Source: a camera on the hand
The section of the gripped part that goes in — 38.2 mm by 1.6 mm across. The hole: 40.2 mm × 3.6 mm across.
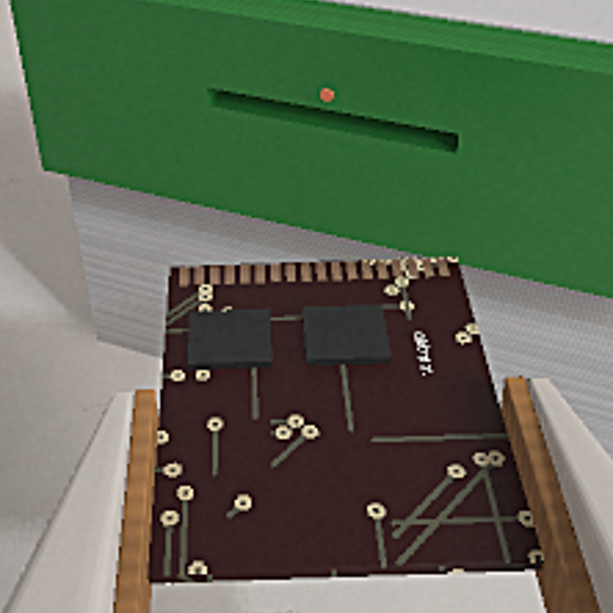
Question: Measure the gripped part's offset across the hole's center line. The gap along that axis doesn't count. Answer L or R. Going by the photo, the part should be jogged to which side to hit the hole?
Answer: L

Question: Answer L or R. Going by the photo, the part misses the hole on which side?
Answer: R

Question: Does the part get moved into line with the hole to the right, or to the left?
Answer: left

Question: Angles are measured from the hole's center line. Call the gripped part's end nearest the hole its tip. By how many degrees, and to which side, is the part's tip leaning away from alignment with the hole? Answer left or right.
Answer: 20.0 degrees, left

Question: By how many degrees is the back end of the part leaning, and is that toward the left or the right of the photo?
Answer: 20.0°, toward the right.

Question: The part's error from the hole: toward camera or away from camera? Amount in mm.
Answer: Away from camera, 1.1 mm.

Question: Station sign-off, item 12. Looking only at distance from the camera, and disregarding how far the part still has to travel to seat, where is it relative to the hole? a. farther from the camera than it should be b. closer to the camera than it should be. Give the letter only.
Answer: a

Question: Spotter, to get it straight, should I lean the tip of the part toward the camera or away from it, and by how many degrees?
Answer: Toward the camera, 12.2°

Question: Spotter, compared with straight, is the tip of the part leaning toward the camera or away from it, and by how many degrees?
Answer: Away from the camera, 12.2°
